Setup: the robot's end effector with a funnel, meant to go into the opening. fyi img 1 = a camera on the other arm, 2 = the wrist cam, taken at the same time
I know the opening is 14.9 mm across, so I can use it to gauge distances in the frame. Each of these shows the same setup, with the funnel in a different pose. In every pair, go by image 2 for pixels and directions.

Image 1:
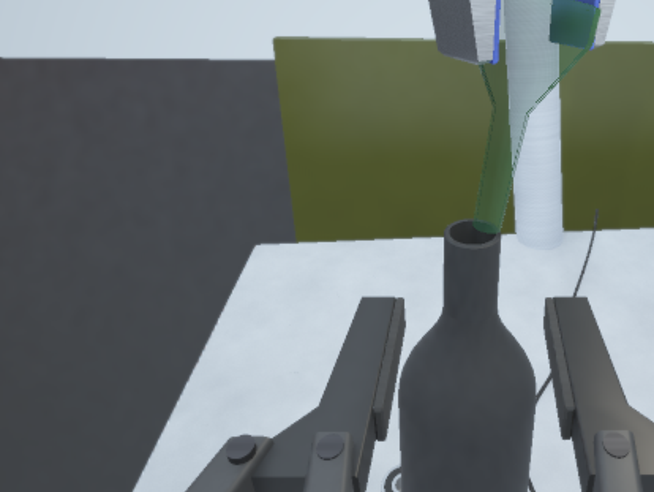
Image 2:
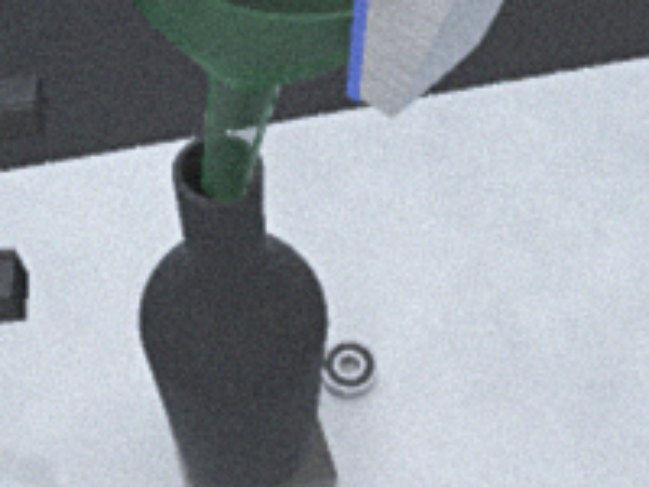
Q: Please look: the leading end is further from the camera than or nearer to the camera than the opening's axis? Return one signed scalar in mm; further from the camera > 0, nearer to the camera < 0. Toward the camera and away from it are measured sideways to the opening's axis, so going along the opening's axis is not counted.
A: -4.4
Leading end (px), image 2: (225, 181)
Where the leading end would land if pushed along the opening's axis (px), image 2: (225, 184)
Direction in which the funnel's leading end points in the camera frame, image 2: [-0.15, 0.53, 0.84]

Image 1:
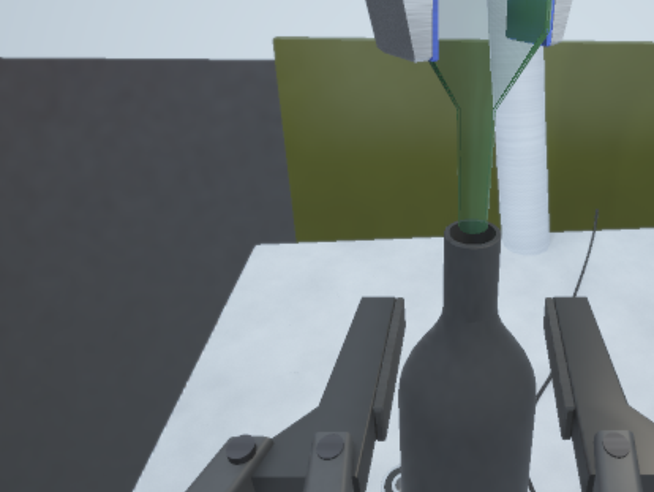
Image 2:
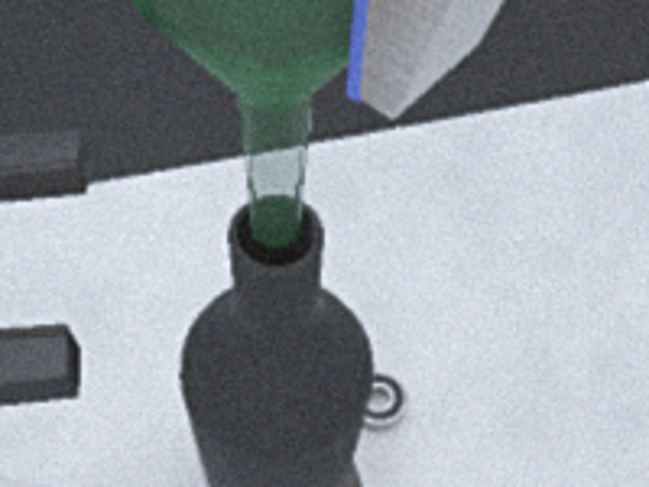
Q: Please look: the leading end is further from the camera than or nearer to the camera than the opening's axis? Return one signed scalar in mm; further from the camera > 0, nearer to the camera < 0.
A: 0.0
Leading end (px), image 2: (275, 226)
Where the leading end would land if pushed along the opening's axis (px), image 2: (275, 232)
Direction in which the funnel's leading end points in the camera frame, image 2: [0.00, 0.65, 0.76]

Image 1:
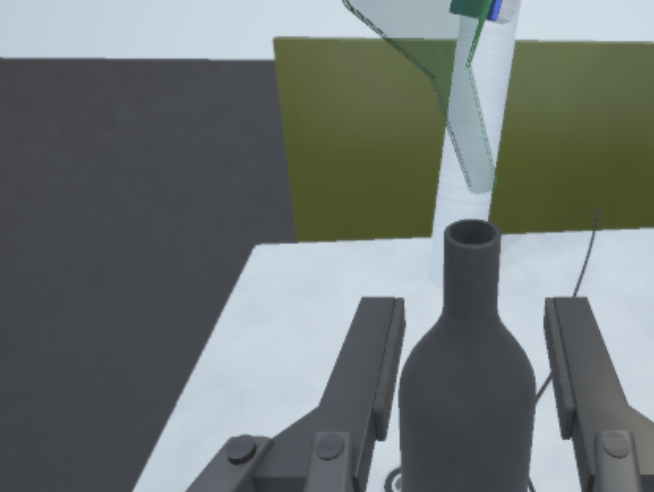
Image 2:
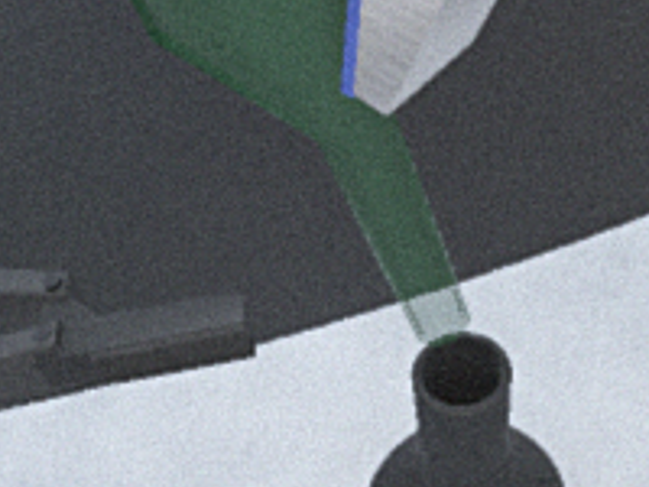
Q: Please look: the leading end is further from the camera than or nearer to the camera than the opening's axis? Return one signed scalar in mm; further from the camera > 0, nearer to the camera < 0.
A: -3.1
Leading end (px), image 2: (442, 325)
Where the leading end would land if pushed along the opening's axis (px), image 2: (447, 386)
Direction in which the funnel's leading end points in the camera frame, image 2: [0.41, 0.84, 0.35]
